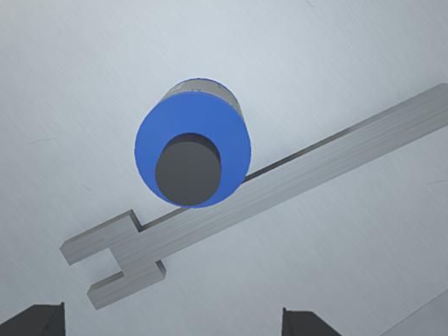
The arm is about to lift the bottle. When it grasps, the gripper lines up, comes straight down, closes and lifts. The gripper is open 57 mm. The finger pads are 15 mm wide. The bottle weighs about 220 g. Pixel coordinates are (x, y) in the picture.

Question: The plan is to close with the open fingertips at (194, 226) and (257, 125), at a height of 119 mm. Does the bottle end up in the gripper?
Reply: No
